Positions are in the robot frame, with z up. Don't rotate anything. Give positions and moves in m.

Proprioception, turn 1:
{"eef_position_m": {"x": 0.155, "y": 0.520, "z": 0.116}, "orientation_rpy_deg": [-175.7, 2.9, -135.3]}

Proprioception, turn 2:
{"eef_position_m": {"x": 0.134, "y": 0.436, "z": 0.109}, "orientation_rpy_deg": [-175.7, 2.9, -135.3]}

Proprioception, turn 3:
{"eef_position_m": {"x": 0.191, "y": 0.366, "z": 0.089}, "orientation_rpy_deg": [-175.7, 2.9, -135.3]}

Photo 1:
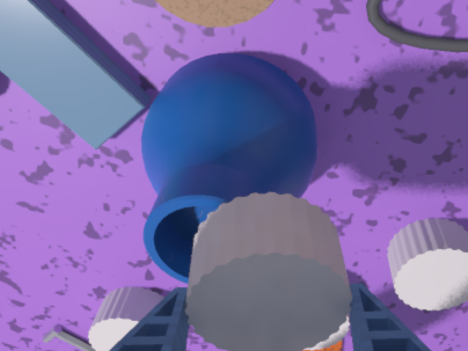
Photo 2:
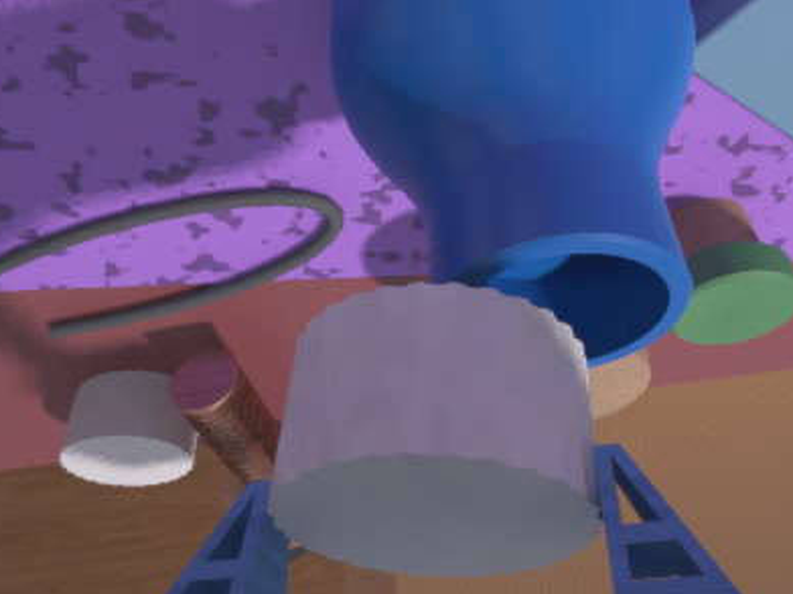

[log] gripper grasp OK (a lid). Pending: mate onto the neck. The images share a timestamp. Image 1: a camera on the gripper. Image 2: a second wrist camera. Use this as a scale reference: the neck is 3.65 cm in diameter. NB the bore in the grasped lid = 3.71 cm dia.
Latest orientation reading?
[-175.7, 2.9, -135.3]

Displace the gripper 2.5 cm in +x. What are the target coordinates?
{"x": 0.216, "y": 0.366, "z": 0.089}

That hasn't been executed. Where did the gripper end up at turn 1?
{"x": 0.155, "y": 0.520, "z": 0.116}
